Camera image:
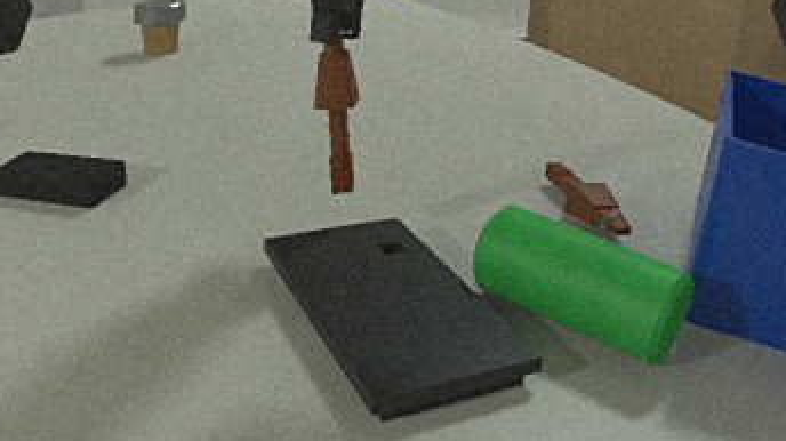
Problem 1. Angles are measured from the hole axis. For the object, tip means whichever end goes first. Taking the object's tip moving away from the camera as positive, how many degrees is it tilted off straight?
-3°
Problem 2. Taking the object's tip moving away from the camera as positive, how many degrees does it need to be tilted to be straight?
3°
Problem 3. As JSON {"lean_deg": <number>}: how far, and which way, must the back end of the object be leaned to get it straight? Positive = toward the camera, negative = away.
{"lean_deg": 3}
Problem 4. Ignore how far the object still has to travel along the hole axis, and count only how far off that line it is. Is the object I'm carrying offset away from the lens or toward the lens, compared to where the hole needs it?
It's offset away from the lens.
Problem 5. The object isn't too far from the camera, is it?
Yes, it is.
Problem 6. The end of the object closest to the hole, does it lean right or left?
It leans right.
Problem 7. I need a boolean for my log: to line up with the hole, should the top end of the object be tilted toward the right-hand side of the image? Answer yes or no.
yes
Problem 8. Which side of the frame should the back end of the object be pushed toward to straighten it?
Right
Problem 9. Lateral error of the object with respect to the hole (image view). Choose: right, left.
Left
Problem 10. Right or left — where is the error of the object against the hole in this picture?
Left
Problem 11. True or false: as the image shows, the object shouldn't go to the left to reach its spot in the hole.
True
